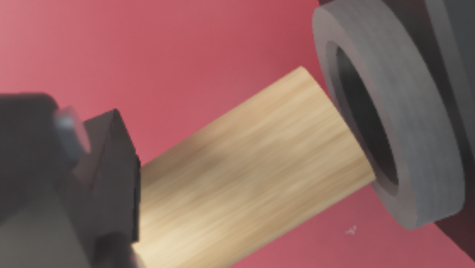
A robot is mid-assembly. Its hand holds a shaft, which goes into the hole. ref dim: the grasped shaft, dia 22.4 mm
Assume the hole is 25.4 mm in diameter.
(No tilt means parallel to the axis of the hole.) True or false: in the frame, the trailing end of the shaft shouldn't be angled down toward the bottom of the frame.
True

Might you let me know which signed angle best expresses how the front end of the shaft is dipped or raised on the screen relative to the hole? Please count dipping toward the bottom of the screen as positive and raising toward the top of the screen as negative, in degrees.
-10°

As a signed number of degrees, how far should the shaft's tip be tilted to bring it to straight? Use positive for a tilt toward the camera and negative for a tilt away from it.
-4°

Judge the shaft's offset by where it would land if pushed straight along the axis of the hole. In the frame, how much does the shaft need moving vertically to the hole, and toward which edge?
0.7 mm, toward the bottom edge
